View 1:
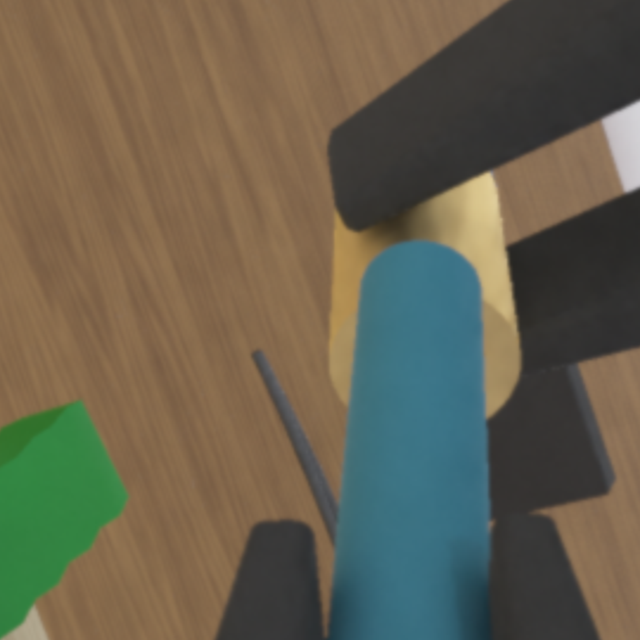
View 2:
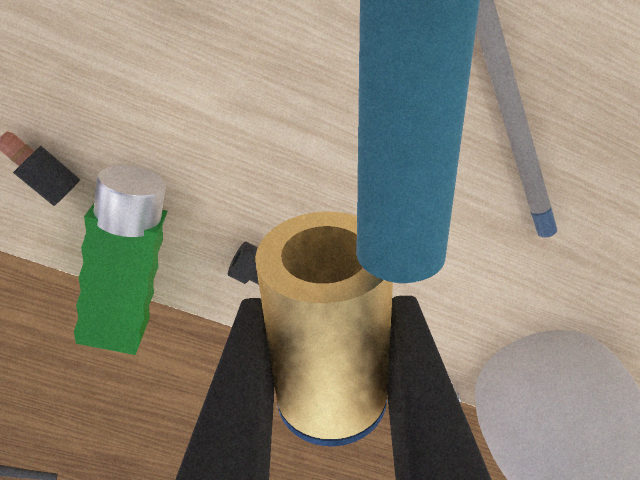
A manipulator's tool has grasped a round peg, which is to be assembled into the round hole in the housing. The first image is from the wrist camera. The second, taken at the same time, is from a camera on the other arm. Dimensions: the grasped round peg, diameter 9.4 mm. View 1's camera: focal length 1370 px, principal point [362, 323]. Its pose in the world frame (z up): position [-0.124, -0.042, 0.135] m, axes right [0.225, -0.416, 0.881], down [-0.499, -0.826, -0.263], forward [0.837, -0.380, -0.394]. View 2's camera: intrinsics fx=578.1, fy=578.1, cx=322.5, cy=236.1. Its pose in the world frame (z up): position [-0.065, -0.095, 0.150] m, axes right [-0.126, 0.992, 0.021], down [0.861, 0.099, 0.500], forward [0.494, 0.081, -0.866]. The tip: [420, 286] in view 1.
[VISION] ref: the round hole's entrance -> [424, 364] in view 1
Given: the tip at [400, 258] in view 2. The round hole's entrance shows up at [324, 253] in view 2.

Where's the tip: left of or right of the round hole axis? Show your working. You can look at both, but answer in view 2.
Tip at [400, 258], round hole at [324, 253]
Gap along the axis ≈ 1.6 mm
Pushed straight in, it lands at [399, 269]
Its miss has a component of 75.1 px right
Scale that way ≈ 9.01 px/mm
Offset = 75.1 / 9.01 = 8.3 mm
=> right
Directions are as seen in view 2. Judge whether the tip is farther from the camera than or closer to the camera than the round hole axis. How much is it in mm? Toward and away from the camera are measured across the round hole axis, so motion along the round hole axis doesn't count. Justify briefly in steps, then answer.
View 2: tip at [400, 258], round hole at [324, 253]
View 1: tip at [420, 286], round hole at [424, 364]
Let g be the gap along the axis, d the offset away from view 2's camera, and s the offset to the right in view 2
s ≈ 8.3 mm
In view 2 it looks -1.0 mm out along the axis: 0.75 g + 0.65 d - 0.06 s = -1.0
In view 1 it looks 0.0 mm across the axis (right is positive): -0.95 d - 0.31 s = 0.0
Solving: g = 1.7 mm, d = -2.7 mm
=> 2.7 mm closer
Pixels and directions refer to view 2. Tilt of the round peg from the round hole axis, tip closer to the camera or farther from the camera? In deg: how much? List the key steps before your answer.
Tip at [400, 258]
20 mm back along its center line: [413, 79]
If it were straight, that would be at [410, 83]
The difference has a component of 4.4 px farther from the camera
At about 5.05 px/mm, that's 4.4 / 5.05 = 0.9 mm
Its tail end leans asin(0.9 / 20) = 3° that way, so its tip points closer to the camera
=> 3 deg closer
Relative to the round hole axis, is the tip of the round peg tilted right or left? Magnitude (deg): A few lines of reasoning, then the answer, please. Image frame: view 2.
Tip at [400, 258]
20 mm back along its center line: [413, 79]
If it were straight, that would be at [410, 83]
The difference has a component of 3.2 px right
At about 11.75 px/mm, that's 3.2 / 11.75 = 0.3 mm
Its tail end leans asin(0.3 / 20) = 1° that way, so its tip points left
=> 1 deg left
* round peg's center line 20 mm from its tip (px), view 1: [415, 458]
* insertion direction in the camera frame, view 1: [0.01, -0.58, 0.81]
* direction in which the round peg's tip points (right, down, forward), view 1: [0.05, -0.58, 0.81]
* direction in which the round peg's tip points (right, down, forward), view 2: [0.02, 0.80, 0.60]
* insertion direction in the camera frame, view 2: [0.04, 0.77, 0.63]
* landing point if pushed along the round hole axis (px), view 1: [420, 275]
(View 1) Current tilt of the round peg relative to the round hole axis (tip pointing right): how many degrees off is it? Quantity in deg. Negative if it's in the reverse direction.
3
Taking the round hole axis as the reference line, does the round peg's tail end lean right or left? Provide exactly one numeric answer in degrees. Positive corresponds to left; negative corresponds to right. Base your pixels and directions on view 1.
3
